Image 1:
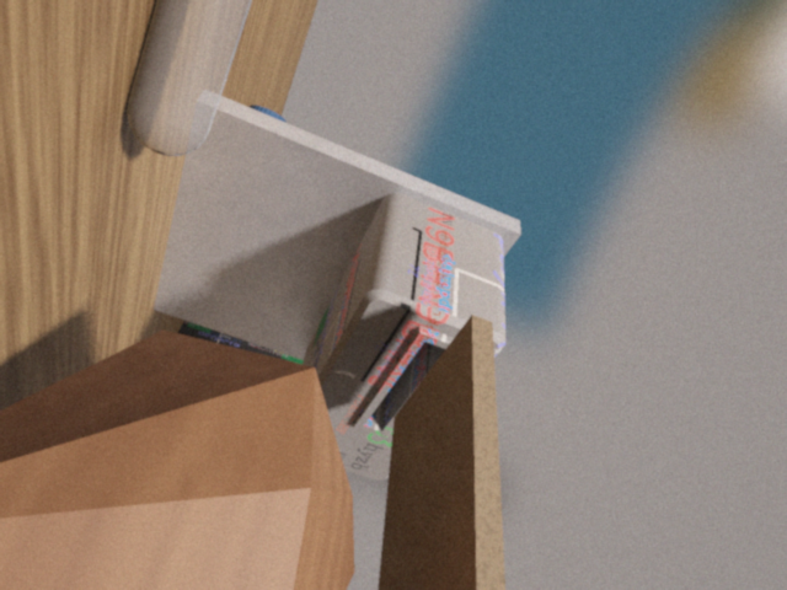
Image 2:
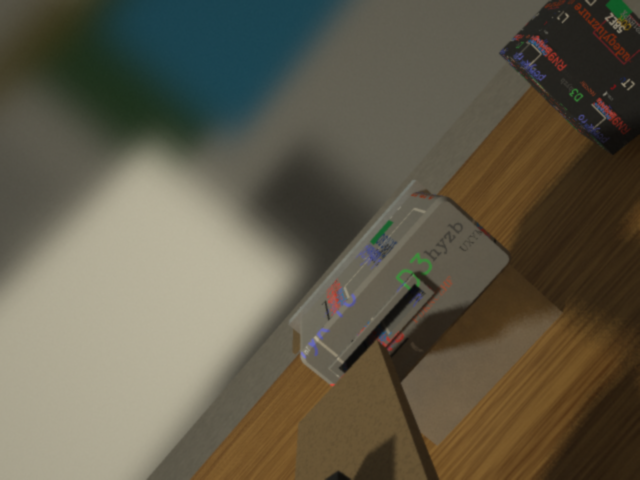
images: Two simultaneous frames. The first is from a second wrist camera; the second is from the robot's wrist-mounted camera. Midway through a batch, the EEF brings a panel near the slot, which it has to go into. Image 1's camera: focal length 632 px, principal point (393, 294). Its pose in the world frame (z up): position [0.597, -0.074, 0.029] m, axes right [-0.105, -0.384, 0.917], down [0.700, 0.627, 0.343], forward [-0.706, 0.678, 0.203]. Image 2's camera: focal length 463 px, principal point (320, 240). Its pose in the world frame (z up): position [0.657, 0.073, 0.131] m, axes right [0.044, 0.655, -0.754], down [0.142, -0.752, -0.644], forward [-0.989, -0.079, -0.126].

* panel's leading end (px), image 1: (438, 373)
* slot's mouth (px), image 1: (401, 390)
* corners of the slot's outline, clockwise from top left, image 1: (424, 341), (446, 349), (381, 431), (363, 425)
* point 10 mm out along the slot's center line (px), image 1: (397, 423)
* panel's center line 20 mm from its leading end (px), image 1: (436, 450)
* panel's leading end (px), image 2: (342, 385)
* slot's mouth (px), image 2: (381, 331)
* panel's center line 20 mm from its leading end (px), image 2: (346, 417)
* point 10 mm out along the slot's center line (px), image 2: (387, 341)
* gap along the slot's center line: 9.0 mm
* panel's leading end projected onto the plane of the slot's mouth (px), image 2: (339, 374)
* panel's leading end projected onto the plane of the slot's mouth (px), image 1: (441, 342)
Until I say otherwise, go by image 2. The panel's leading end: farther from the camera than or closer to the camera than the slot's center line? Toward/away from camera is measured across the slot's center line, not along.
farther
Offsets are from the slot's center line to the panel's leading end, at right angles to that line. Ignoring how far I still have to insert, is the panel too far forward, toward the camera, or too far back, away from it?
It's too far back.
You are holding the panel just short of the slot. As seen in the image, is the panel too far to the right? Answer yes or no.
No
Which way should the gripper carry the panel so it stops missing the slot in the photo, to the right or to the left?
It should carry it to the right.
